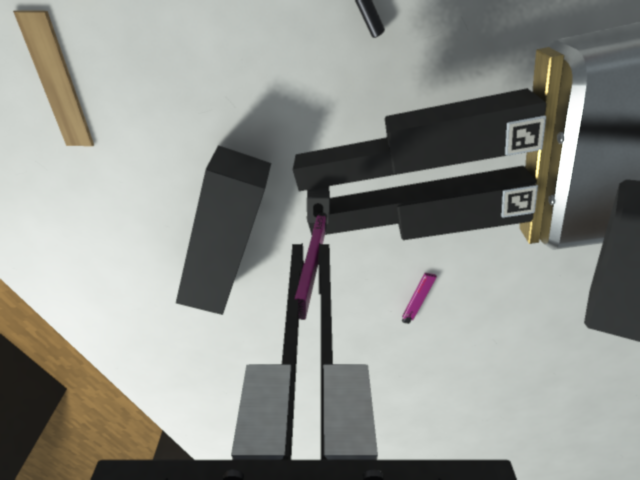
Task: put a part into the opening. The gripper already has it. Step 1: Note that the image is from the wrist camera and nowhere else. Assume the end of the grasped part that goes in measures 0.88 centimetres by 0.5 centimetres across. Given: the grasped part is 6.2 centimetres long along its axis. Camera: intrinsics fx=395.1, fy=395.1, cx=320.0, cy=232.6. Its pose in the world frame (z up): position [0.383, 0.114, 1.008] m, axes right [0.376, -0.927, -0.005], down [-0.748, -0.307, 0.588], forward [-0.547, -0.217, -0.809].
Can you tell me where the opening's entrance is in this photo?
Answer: (318, 210)
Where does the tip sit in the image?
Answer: (322, 219)
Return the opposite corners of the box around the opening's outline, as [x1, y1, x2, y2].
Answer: [312, 203, 323, 217]
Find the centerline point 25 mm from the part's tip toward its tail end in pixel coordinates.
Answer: (315, 249)
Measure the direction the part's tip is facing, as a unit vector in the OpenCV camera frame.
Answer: [0.14, -0.58, 0.80]
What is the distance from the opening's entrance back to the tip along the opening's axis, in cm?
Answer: 1.06
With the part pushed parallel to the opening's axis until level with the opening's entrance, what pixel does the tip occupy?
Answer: (322, 207)
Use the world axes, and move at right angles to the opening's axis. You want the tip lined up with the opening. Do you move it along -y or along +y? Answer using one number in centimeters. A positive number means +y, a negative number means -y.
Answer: +0.15
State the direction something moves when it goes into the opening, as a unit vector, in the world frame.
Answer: [0.01, 0.00, -1.00]
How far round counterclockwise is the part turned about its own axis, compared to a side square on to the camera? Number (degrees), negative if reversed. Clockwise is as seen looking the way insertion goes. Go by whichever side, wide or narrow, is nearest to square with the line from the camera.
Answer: +11.3
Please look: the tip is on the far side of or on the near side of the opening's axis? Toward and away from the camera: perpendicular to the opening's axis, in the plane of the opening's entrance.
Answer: Near side
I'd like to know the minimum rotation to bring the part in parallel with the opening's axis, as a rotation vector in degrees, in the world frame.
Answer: [7, 2, 0]
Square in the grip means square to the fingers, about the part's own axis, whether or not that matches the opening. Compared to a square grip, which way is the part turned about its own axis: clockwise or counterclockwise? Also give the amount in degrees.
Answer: 0.0°
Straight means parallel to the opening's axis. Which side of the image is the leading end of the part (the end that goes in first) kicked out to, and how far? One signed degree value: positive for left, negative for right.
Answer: -7.8°
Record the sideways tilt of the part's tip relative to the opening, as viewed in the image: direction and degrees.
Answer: Right, 7.8°
